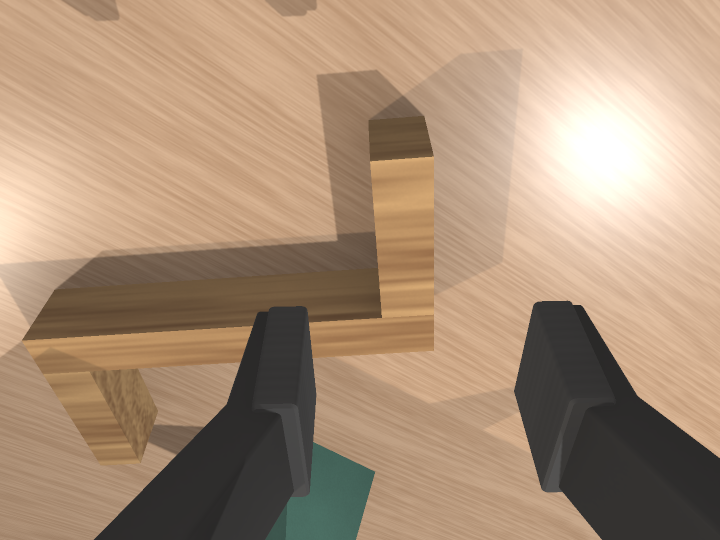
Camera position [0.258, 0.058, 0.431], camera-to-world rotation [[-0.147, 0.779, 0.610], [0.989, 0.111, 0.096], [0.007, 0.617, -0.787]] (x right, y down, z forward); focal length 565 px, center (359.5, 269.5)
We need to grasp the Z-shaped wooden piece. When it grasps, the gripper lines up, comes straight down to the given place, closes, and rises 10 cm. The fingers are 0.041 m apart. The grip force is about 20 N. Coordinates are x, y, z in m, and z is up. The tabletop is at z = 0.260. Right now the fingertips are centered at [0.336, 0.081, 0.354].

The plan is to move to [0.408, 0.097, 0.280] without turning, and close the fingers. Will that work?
No
